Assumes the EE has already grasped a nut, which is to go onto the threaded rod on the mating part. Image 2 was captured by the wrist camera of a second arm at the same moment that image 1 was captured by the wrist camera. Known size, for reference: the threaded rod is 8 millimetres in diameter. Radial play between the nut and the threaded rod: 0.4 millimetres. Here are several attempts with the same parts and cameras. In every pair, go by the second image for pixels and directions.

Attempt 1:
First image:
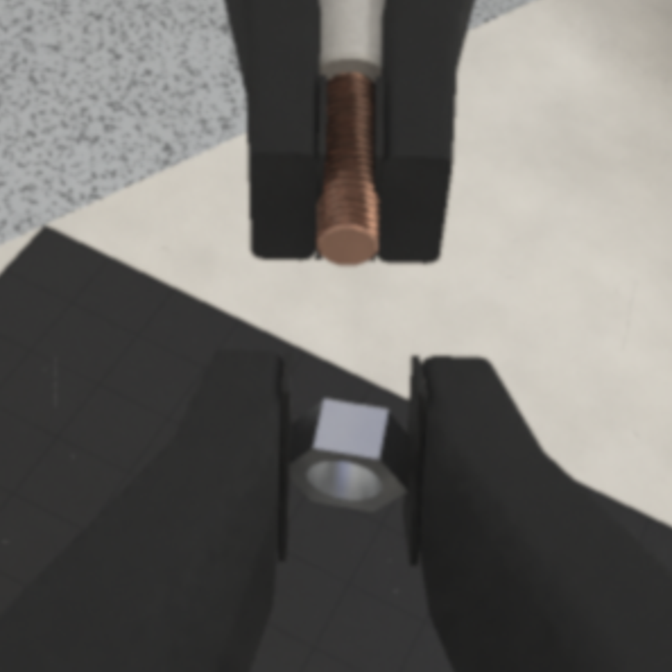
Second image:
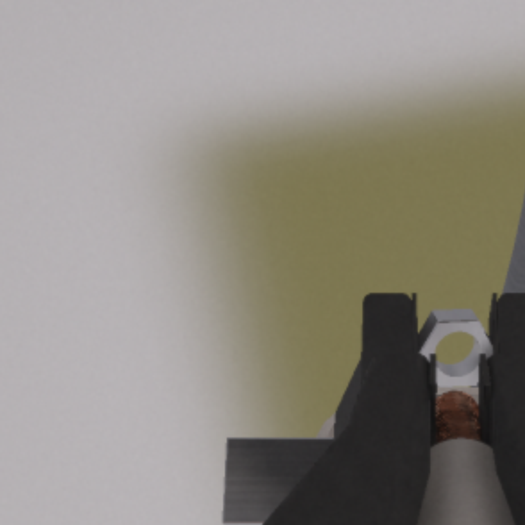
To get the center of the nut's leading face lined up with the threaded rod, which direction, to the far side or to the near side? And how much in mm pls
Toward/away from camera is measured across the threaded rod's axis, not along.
2 mm to the far side

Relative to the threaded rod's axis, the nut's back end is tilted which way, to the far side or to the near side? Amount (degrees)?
4 degrees to the near side

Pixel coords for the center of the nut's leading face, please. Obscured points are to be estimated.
(457, 354)

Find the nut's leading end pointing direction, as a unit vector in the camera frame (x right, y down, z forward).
[0.16, 0.39, -0.91]

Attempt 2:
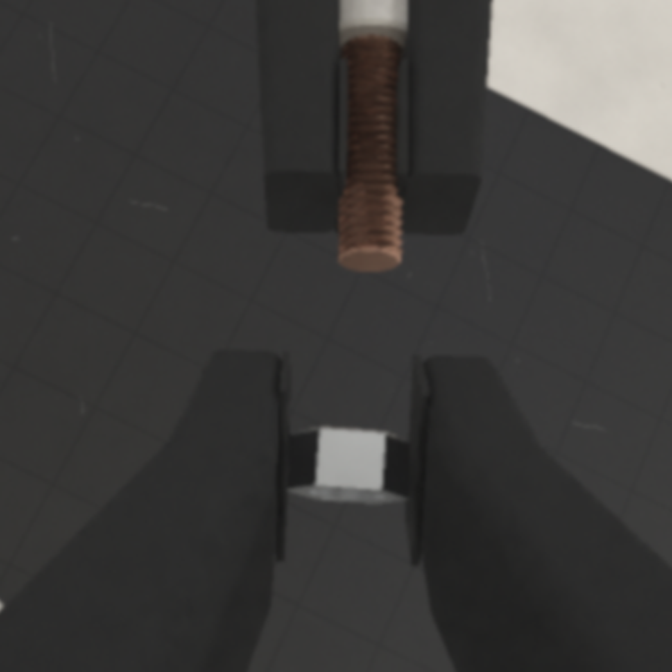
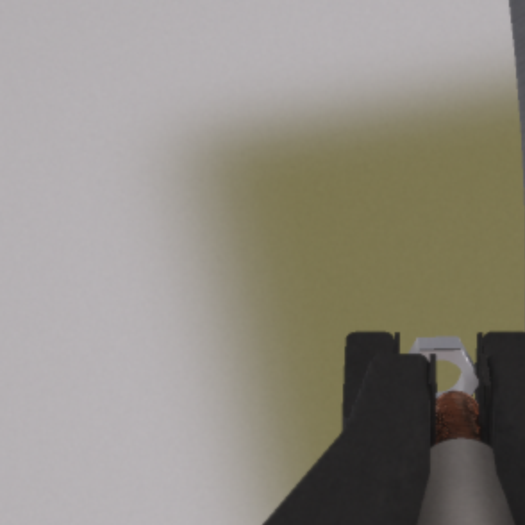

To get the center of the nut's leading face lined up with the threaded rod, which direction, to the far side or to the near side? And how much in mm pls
2 mm to the near side

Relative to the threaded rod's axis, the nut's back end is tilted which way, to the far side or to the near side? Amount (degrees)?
3 degrees to the near side

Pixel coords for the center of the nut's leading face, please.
(440, 383)

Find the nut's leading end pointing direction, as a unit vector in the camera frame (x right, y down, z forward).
[0.06, 0.39, -0.92]

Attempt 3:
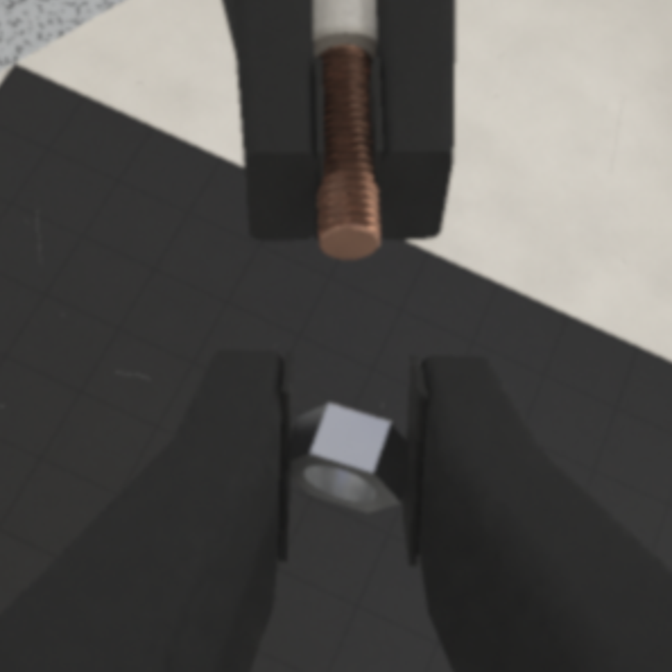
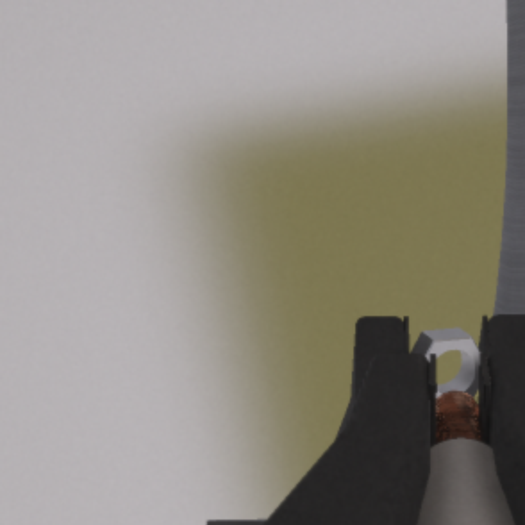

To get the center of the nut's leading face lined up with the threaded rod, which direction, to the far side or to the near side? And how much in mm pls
2 mm to the near side

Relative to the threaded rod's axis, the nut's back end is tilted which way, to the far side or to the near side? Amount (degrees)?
2 degrees to the near side

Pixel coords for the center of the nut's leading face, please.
(453, 372)

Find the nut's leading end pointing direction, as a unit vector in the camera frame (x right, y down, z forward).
[0.33, 0.32, -0.89]

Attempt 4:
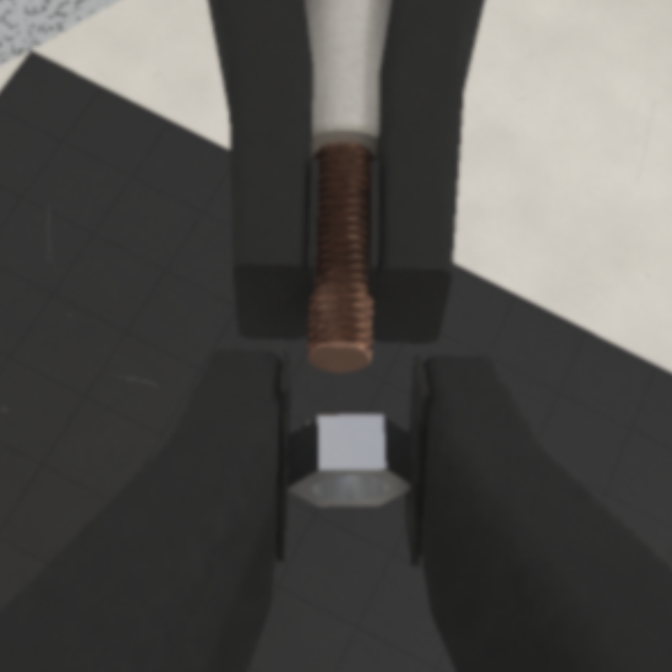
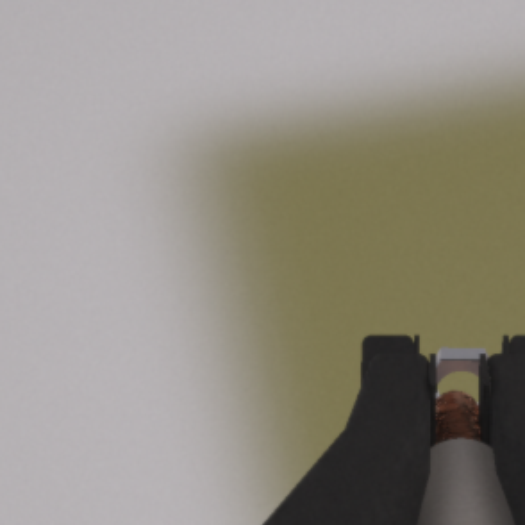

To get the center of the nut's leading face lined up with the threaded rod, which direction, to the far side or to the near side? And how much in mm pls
1 mm to the near side

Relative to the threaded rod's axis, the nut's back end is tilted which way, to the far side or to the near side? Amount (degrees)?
0 degrees

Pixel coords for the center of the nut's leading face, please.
(461, 396)

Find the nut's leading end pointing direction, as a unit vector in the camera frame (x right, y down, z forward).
[-0.04, 0.34, -0.94]

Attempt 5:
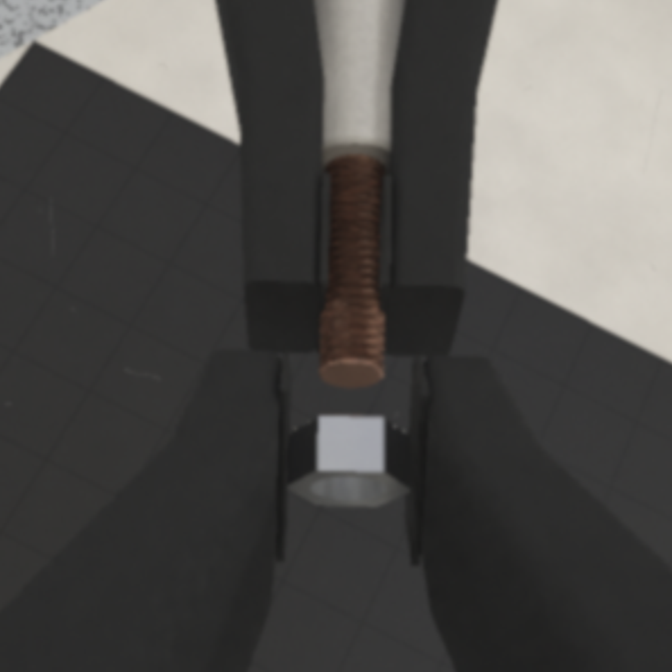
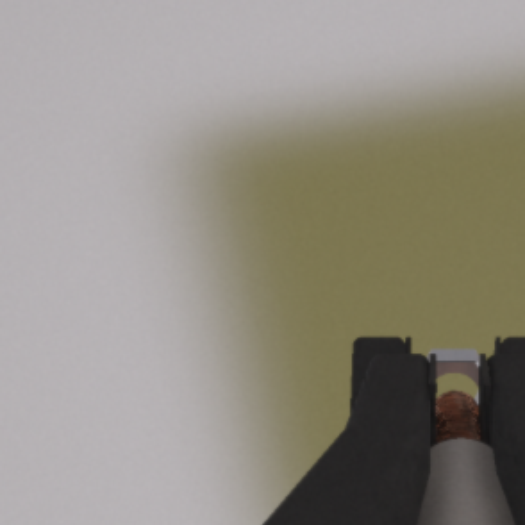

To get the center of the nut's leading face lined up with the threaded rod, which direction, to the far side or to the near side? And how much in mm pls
0 mm

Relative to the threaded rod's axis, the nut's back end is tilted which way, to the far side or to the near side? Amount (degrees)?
0 degrees

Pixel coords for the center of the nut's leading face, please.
(453, 398)

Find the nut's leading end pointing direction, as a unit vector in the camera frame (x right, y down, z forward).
[0.00, 0.35, -0.94]
